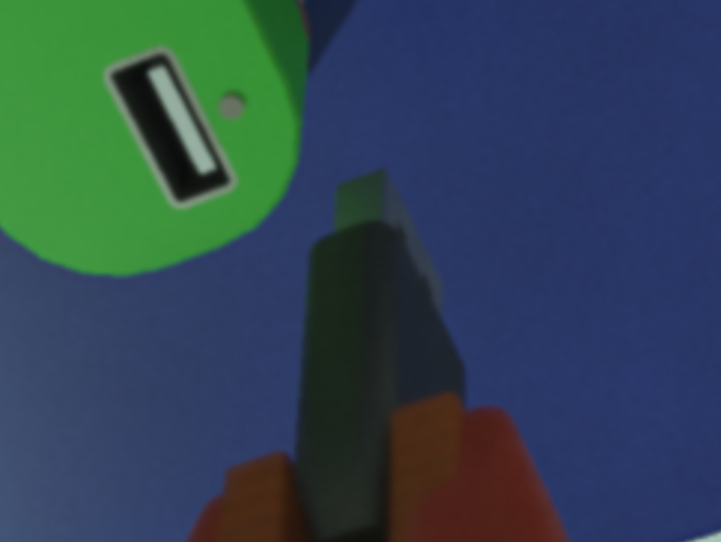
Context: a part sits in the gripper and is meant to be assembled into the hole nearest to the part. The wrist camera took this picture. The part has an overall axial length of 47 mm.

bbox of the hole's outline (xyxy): [108, 50, 232, 204]
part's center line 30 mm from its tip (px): x=386, y=447
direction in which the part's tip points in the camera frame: [-0.01, -0.61, 0.80]
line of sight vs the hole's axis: 26°
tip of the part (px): x=389, y=234
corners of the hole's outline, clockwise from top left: x=108, y=73, x=165, y=50, x=232, y=183, x=177, y=204
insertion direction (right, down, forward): [0.00, -0.57, 0.82]
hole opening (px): x=171, y=129
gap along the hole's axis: 0.18 cm

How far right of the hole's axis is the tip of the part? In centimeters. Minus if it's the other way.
1.84

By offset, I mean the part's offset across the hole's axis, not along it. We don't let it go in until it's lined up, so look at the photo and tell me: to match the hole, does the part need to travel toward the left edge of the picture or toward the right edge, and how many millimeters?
Toward the left edge, 18.4 mm

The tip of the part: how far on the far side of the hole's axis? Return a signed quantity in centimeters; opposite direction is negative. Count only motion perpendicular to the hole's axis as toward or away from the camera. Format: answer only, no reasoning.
0.61

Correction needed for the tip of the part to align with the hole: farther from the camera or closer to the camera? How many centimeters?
closer, 0.61 cm
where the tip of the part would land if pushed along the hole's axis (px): x=390, y=224

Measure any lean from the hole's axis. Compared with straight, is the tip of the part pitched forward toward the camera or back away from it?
The tip is pitched forward toward the camera.

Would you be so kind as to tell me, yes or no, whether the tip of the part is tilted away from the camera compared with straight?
No
